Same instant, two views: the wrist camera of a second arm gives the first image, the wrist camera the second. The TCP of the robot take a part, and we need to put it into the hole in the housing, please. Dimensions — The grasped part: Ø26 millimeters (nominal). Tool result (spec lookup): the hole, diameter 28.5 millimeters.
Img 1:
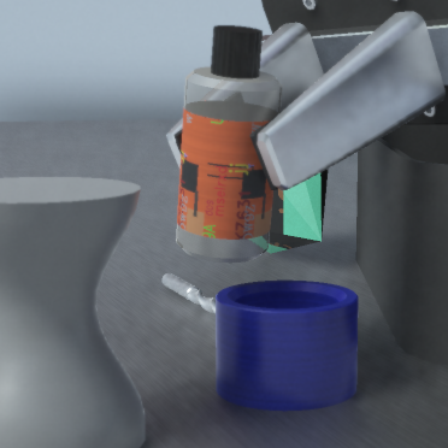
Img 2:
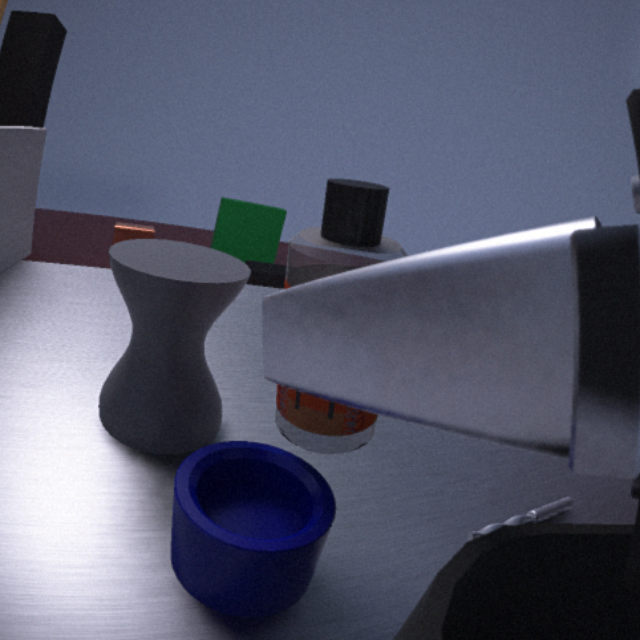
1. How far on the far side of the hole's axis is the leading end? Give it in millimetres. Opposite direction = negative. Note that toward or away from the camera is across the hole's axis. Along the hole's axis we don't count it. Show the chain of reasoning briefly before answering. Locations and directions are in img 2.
Img 2: leading end at [324, 427], hole at [256, 489]
Img 1: leading end at [222, 249], hole at [287, 294]
Let g be the gap along the axis, d the offset away from img 2's camera, and s the offset to the right in img 2
s ≈ 12.1 mm
In img 2 it looks 19.7 mm out along the axis: 0.75 g + 0.66 d - 0.05 s = 19.7
In img 1 it looks -18.4 mm across the axis (right is positive): -1.0 d + 0.09 s = -18.4
Solving: g = 9.9 mm, d = 19.5 mm
Final answer: 19.5
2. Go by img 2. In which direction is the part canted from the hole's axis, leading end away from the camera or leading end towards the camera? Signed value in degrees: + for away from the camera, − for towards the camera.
6
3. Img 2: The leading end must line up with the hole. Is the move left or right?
left
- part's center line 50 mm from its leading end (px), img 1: [235, 73]
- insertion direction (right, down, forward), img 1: [-0.01, 0.98, 0.19]
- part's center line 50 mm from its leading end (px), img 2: [350, 237]
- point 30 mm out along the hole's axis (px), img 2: [282, 379]
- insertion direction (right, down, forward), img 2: [-0.27, 0.90, 0.33]
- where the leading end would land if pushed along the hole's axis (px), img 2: [315, 456]
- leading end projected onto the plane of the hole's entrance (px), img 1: [222, 283]
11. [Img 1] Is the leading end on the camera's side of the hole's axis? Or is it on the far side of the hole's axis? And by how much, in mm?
far side, 14.4 mm
